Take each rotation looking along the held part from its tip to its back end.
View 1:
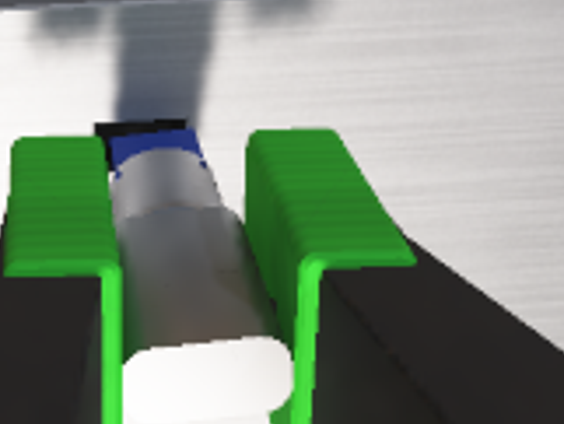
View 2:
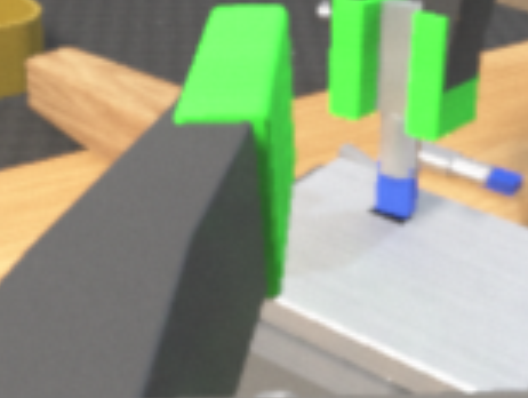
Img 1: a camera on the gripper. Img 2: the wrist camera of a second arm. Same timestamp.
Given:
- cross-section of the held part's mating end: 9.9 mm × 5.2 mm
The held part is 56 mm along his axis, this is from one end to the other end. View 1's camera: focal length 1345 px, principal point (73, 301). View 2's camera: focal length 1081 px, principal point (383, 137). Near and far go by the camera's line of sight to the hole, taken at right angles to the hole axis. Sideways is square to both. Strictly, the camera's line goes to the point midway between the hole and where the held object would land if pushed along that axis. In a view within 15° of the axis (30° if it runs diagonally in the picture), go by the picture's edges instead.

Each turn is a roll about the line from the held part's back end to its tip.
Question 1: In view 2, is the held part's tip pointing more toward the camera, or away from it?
away
